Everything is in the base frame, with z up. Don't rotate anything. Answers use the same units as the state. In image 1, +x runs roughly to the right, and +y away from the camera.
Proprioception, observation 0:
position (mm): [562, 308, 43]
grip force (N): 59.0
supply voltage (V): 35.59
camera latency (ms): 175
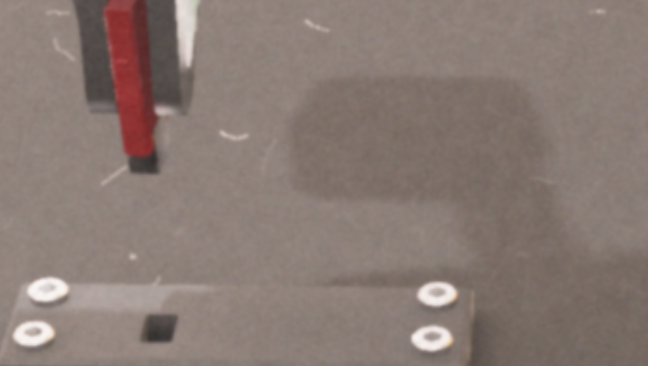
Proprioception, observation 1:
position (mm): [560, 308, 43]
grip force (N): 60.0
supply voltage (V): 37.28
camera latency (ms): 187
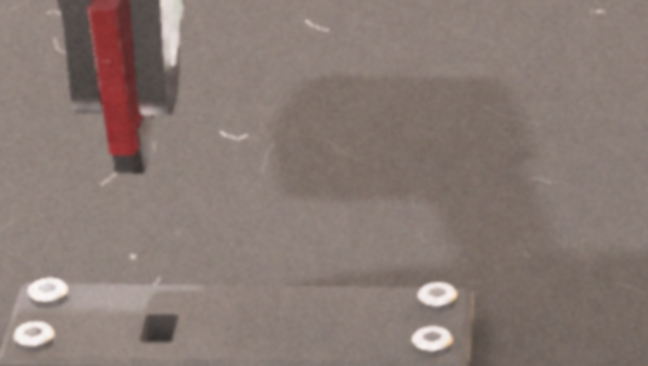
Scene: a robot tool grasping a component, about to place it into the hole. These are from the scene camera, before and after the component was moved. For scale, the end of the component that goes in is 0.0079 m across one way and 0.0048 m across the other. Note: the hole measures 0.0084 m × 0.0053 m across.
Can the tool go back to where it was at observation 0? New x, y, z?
[562, 308, 43]
